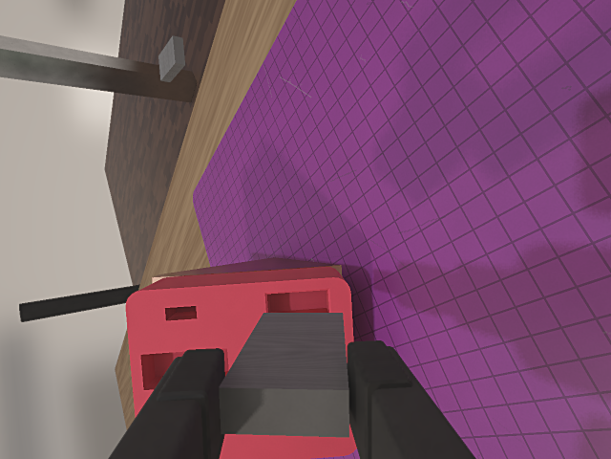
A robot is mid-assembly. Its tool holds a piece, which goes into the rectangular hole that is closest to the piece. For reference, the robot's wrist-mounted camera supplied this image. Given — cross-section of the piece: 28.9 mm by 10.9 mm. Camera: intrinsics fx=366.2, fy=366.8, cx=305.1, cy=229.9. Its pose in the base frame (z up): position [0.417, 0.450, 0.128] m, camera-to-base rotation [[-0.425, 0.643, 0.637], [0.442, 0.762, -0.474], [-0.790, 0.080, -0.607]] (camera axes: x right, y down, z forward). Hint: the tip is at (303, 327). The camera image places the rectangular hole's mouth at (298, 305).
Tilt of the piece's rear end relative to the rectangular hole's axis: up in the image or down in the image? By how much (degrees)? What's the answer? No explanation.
Down, 2.7°

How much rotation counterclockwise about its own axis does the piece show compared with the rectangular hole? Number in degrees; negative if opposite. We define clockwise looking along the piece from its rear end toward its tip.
-2.3

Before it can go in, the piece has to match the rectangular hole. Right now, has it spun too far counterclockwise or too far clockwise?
clockwise

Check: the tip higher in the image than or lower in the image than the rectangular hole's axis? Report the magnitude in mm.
Higher, 5 mm

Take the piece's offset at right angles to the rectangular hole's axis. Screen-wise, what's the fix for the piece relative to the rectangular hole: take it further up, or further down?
Take it further down on the screen.

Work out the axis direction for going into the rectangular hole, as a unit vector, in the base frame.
[0.62, -0.52, -0.59]

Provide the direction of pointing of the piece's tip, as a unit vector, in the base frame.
[0.54, -0.51, -0.67]

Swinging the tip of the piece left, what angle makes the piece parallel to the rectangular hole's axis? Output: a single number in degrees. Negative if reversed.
+6.2

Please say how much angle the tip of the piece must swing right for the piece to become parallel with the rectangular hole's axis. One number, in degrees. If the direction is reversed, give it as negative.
-6.2

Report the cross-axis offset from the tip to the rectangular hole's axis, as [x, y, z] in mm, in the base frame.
[4.1, 3.6, 1.2]

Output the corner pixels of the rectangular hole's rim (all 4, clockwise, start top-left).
(266, 294), (328, 290), (329, 315), (268, 320)

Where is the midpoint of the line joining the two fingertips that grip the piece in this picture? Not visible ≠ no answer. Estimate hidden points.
(287, 385)

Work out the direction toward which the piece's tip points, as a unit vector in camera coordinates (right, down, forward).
[0.08, -0.10, 0.99]

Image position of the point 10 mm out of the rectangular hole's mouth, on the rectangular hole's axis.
(298, 310)

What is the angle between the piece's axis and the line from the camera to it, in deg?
20.9°

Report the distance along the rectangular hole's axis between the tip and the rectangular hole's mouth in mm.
Hard to tell from nearly end-on: roughly 42 to 62 mm. A look from the side would help.

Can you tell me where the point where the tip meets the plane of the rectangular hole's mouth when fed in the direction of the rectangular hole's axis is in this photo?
(300, 294)

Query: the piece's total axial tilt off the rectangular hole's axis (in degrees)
6.8°
